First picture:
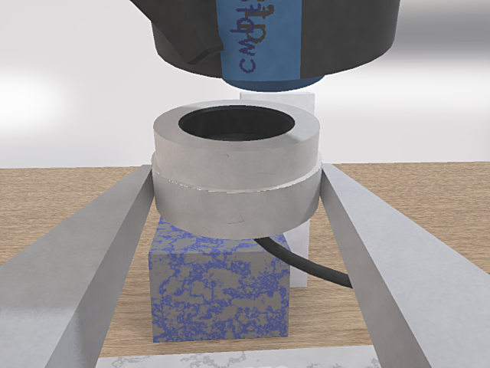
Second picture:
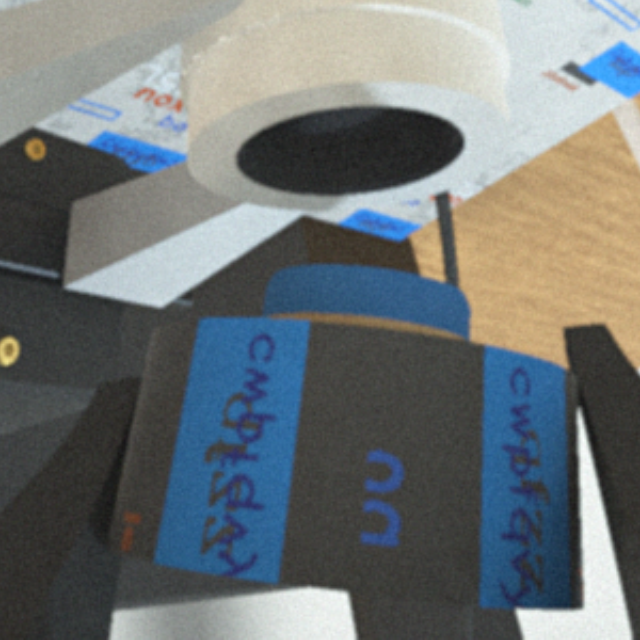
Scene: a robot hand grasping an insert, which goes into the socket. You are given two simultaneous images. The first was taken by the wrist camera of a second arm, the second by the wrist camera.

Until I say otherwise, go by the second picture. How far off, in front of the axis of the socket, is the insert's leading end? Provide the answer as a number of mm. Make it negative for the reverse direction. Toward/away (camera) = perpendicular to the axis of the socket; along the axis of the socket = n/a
-10.9
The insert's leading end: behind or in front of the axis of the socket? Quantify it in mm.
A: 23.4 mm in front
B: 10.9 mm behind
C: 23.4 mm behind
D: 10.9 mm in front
B
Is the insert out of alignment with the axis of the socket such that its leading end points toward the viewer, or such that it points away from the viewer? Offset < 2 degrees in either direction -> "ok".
Toward
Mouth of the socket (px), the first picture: [236, 121]
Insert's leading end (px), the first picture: [273, 69]
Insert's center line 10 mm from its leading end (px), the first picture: [272, 30]
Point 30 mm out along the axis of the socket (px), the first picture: [236, 8]
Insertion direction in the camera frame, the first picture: [0.00, 0.90, 0.44]
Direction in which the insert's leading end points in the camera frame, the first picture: [0.05, 0.80, 0.59]
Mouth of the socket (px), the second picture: [351, 155]
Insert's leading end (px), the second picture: [369, 288]
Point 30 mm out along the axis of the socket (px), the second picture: [368, 389]
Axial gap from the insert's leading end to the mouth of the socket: 15.6 mm
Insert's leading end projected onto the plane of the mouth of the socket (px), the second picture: [360, 181]
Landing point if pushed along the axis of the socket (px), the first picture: [271, 126]
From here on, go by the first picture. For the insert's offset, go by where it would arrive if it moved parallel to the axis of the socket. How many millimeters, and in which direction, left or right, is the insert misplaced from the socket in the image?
9.8 mm, right
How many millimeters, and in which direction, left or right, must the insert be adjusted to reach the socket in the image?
9.8 mm, left
